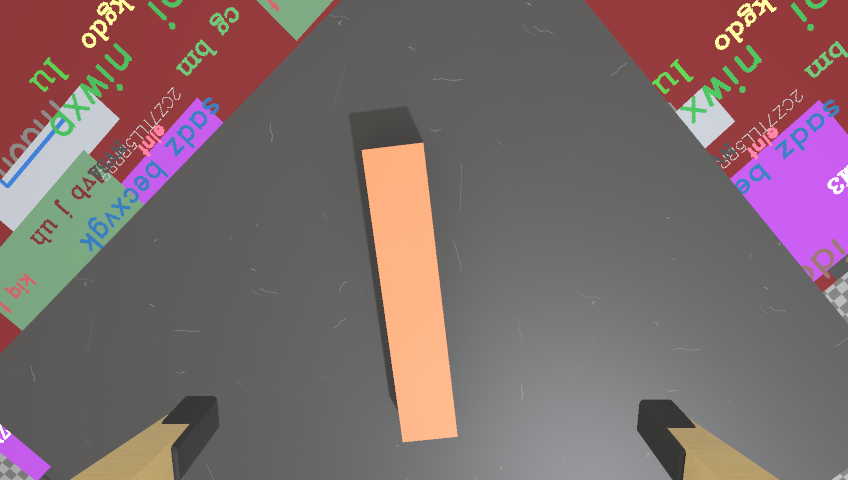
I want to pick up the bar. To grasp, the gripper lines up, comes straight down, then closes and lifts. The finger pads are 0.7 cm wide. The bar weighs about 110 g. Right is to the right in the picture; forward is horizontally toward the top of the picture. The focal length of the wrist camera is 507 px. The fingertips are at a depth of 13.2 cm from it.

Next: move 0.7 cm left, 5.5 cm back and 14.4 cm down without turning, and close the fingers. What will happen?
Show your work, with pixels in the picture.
Open fingertips: (319, 366) and (513, 367)
Their height above the table: 3.0 cm
Way in: clear.
Between the pads: nothing. They close 0.8 cm short of it.
Answer: The fingers miss it, and close on air.
